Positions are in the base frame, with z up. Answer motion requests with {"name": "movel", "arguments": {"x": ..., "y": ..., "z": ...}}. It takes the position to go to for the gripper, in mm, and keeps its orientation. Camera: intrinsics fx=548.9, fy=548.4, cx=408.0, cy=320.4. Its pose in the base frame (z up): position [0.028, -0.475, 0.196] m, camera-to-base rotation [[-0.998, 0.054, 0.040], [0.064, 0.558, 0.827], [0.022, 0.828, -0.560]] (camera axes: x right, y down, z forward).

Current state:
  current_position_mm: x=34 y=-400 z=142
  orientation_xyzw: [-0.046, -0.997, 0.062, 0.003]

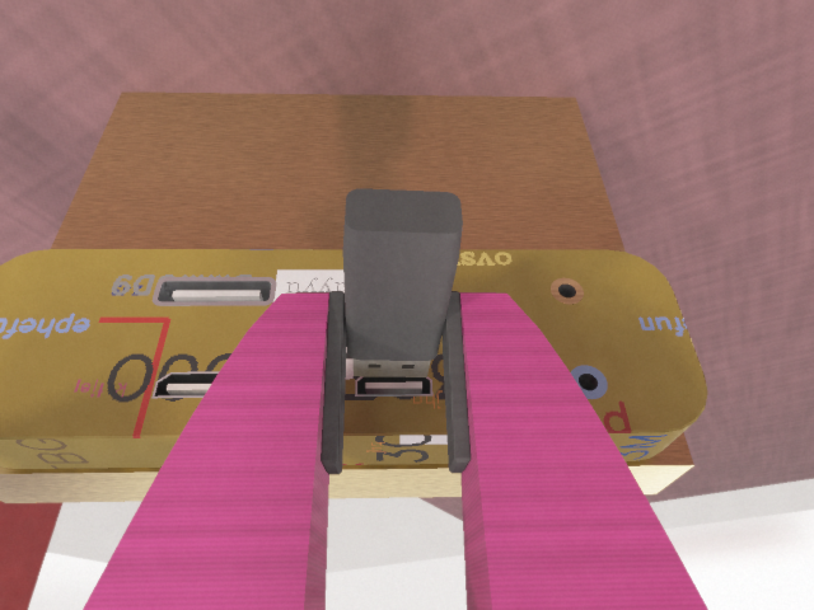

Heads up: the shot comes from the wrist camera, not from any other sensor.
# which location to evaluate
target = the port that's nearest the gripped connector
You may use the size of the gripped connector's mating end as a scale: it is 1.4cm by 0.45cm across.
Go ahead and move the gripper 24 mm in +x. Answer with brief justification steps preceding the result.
Now at x=34 y=-400 z=142
Move by x=24 y=0 z=0
x: 34 + 24 = 58
y: -400 + 0 = -400
z: 142 + 0 = 142
Answer: {"name": "movel", "arguments": {"x": 58, "y": -400, "z": 142}}
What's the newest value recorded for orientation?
[-0.046, -0.997, 0.062, 0.003]
